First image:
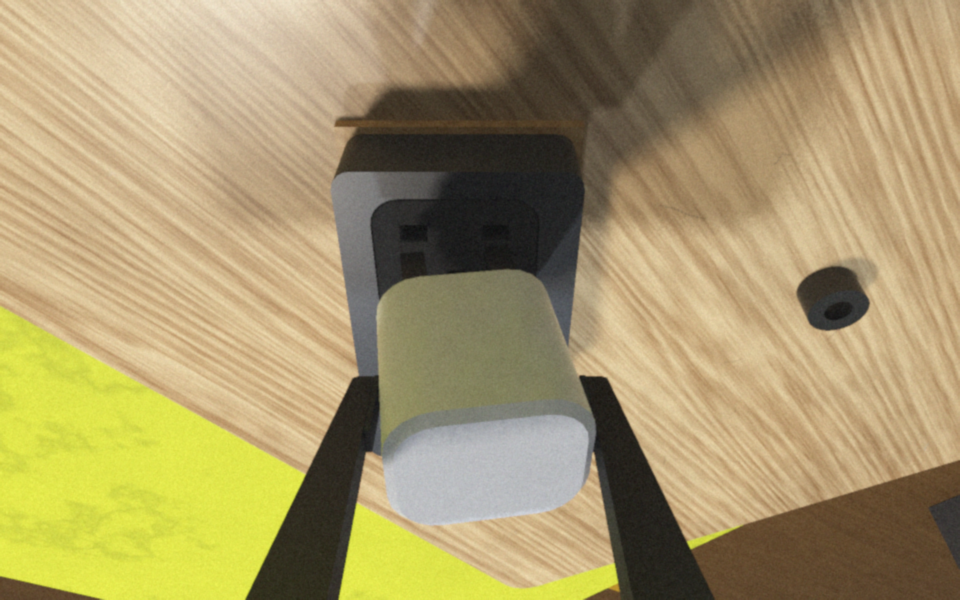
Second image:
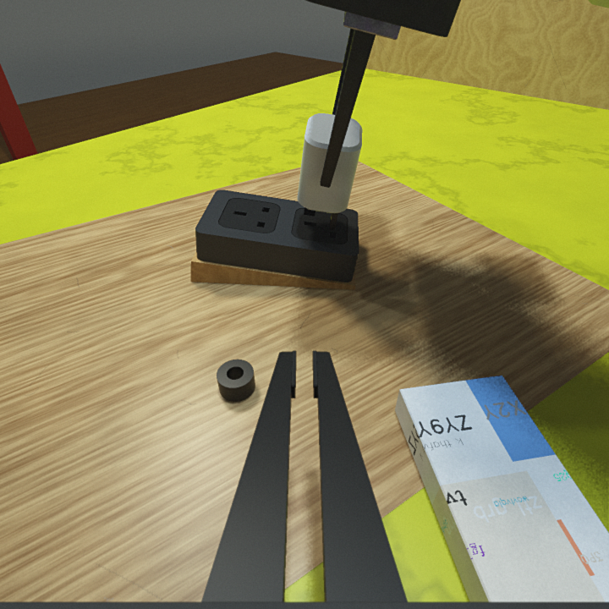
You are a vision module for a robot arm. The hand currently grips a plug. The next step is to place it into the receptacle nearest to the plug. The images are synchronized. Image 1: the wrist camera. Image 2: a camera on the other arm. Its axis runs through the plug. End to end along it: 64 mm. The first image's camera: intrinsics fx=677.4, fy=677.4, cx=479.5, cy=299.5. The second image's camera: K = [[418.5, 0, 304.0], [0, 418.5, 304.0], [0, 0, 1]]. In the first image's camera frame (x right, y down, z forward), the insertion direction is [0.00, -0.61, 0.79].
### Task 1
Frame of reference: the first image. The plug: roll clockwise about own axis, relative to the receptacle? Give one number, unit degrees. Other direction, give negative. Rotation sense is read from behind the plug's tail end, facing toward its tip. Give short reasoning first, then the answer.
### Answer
Across its tip, its midline runs from (402, 287) to (506, 279)
Matched to the receptacle, that would run from (402, 287) to (506, 279)
So it's rolled about 0°
Final answer: 0
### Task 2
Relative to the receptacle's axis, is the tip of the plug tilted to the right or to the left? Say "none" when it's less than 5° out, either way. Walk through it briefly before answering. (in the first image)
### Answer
Tip at (454, 283)
50 mm back along its center line: (481, 419)
If it were straight, that would be at (448, 422)
The difference has a component of 33.3 px to the right
At about 4.68 px/mm, that's 33.3 / 4.68 = 7.1 mm
Its tail end leans asin(7.1 / 50) = 8° that way, so its tip points to the left
Final answer: left
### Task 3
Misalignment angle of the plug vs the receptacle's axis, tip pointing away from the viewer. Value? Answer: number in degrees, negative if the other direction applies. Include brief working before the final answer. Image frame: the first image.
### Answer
Tip at (454, 283)
50 mm back along its center line: (481, 419)
If it were straight, that would be at (448, 422)
The difference has a component of 2.4 px toward the viewer
At about 3.19 px/mm, that's 2.4 / 3.19 = 0.8 mm
Its tail end leans asin(0.8 / 50) = 1° that way, so its tip points away from the viewer
Final answer: 1
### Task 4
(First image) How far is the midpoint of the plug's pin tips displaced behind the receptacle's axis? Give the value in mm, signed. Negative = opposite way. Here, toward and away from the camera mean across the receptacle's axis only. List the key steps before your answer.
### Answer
The first image: tip at (454, 283), receptacle at (455, 262)
The second image: tip at (319, 215), receptacle at (320, 225)
Let g be the gap along the axis, d the offset away from the first image's camera, and s the offset to the right in the first image
s ≈ 0.0 mm
In the first image it looks 5.7 mm out along the axis: 0.57 g + 0.82 d = 5.7
In the second image it looks 6.4 mm out along the axis: 0.87 g + 0.02 d - 0.49 s = 6.4
Solving: g = 7.3 mm, d = 1.9 mm
Final answer: 1.9
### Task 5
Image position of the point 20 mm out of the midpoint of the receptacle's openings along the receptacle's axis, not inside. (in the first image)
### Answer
(453, 307)
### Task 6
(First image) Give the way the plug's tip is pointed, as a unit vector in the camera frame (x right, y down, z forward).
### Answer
[-0.14, -0.60, 0.79]
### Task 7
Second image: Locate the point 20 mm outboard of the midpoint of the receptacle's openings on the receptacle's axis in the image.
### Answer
(324, 200)
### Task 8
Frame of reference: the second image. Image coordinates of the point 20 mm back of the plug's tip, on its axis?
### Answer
(323, 191)
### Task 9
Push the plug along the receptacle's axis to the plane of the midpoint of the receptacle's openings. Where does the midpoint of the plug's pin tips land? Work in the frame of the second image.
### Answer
(318, 224)
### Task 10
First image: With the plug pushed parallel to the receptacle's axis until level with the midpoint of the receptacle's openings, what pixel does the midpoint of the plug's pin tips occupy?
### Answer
(455, 267)
